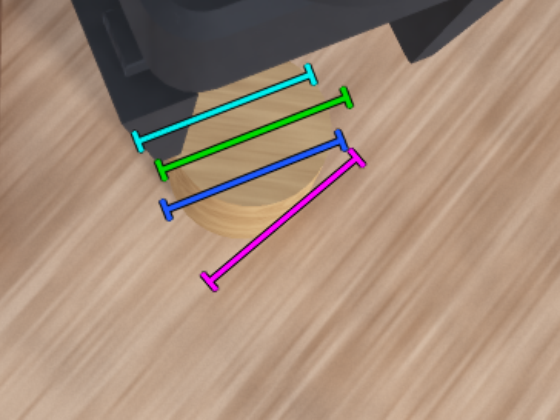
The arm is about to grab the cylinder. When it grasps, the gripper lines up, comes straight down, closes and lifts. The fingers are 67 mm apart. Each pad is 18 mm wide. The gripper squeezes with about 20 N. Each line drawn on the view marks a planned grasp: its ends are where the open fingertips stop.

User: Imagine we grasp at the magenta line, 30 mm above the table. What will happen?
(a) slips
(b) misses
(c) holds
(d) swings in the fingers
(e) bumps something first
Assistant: a
